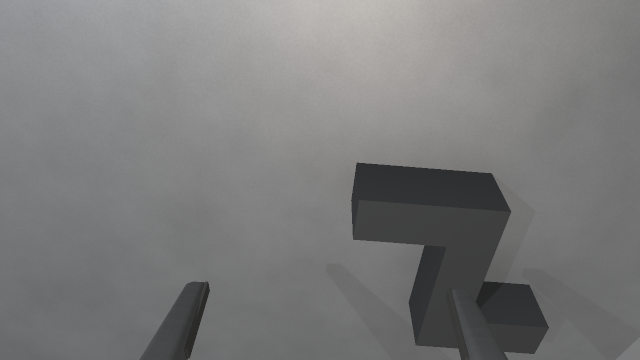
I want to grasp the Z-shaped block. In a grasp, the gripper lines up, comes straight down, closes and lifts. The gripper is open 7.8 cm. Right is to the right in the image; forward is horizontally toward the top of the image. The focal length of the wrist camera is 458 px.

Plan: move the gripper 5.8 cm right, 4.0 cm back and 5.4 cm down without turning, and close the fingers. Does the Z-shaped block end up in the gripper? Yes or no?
Yes

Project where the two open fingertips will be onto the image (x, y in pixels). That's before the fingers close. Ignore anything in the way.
(368, 259) and (534, 263)

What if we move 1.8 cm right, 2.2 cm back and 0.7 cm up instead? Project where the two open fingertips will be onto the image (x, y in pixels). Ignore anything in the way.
(265, 345) and (493, 352)
